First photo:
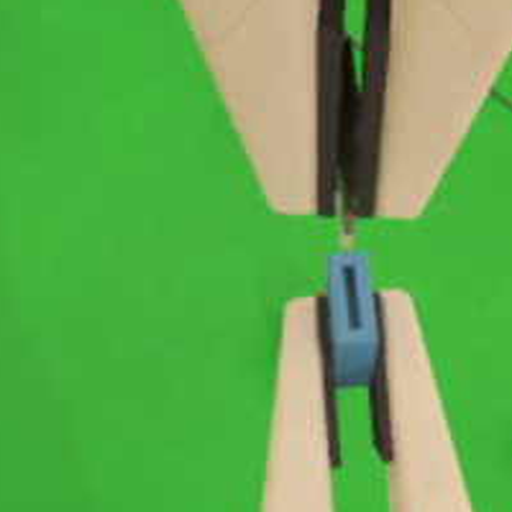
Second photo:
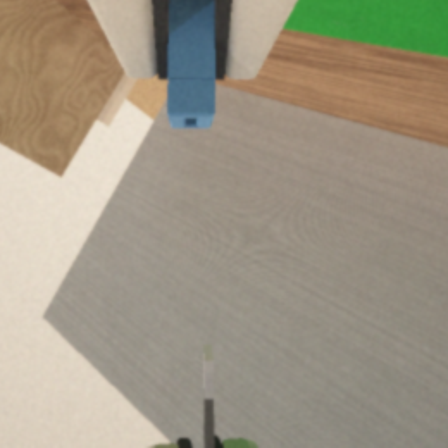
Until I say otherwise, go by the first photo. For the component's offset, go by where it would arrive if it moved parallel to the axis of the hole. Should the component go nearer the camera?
No
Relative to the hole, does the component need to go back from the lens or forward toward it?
Back from the lens, 1 mm.
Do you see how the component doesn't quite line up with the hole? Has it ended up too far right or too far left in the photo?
It's ended up too far left.
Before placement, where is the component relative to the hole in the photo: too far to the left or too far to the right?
It's too far to the left.
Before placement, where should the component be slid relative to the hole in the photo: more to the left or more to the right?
It should be slid more to the right.
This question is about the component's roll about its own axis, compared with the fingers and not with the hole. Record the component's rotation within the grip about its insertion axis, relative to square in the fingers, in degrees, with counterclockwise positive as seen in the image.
+9°
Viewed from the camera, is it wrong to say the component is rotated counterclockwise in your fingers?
No
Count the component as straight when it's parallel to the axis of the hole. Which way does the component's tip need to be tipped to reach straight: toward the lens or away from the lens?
Toward the lens, by 3°.
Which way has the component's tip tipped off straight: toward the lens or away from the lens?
Away from the lens, by 3°.
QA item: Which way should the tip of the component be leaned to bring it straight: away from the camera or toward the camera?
The tip should be leaned 3° toward the camera.
